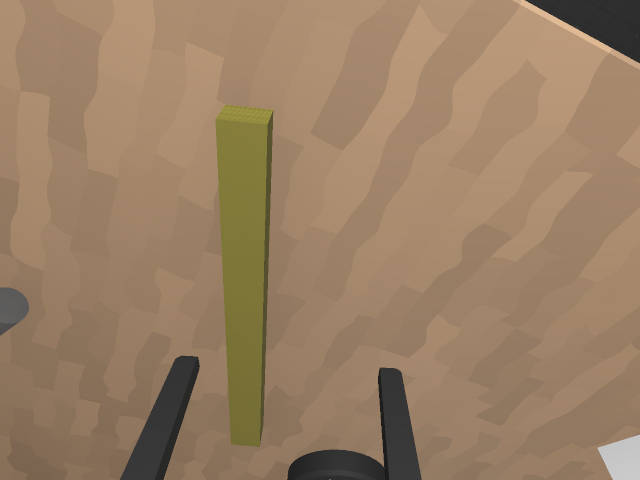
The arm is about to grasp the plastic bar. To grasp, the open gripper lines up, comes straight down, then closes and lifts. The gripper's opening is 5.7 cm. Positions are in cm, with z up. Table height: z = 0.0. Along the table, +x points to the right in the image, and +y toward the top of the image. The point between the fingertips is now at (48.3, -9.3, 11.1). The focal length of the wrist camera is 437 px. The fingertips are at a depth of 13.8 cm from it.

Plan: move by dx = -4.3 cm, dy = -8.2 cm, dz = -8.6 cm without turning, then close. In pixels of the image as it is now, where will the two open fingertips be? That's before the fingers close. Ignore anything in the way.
(188, 333) and (285, 338)

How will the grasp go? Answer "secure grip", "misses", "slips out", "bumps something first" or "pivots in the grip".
misses

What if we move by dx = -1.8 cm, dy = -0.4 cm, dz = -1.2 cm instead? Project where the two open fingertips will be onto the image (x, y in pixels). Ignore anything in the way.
(159, 339) and (324, 349)

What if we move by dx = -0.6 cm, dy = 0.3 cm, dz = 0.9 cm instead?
(170, 377) and (362, 388)

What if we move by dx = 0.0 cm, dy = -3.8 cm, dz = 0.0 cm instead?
(215, 429) and (370, 438)

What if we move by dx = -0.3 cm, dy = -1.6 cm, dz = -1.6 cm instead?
(210, 354) and (364, 363)

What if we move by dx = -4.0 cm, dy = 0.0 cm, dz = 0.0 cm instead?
(75, 356) and (252, 367)

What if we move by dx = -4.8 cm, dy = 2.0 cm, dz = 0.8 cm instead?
(9, 332) and (212, 344)

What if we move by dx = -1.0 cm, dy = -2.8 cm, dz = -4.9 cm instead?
(216, 312) and (343, 319)

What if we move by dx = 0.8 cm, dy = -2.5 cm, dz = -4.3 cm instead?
(253, 319) and (385, 326)
